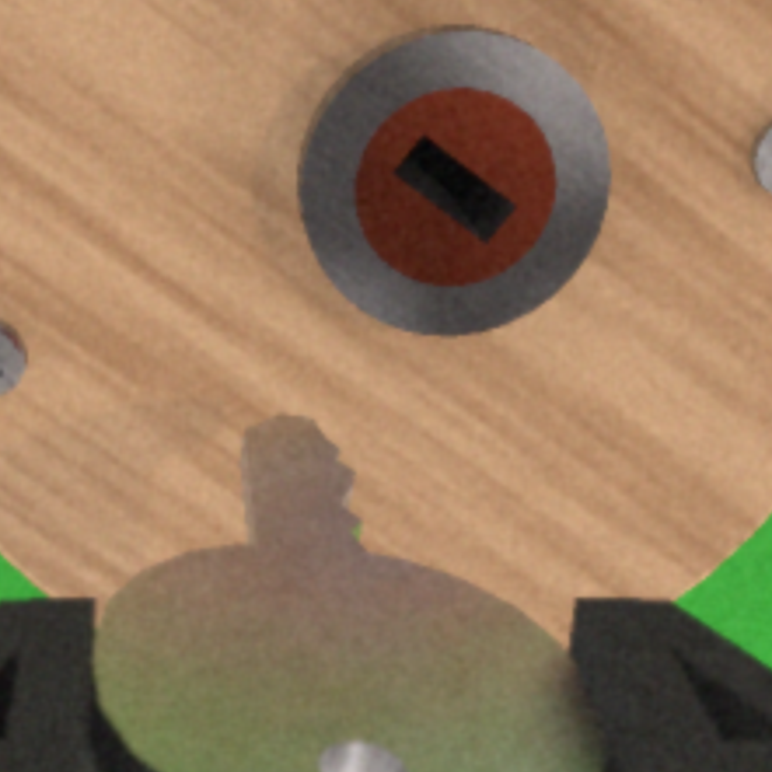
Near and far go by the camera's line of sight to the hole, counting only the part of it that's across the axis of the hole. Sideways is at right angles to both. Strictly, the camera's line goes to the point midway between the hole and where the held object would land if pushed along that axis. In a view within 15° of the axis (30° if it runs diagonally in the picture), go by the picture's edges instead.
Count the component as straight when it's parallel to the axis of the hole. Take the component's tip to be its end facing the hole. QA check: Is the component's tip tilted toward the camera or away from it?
The tip is tilted 5° toward the camera.

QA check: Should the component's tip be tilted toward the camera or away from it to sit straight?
The tip should be tilted 5° away from the camera.

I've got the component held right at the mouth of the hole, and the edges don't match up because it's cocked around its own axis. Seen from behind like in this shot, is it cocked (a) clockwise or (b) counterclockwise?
b

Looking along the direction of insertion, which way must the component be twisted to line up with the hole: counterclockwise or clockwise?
clockwise

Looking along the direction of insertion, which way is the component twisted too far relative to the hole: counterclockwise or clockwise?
counterclockwise

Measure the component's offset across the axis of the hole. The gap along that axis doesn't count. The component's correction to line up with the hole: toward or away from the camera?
Toward

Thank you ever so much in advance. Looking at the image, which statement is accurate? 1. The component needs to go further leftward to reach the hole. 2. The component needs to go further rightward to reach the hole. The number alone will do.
2

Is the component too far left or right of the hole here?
left

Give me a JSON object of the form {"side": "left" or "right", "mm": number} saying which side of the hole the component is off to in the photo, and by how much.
{"side": "left", "mm": 16}
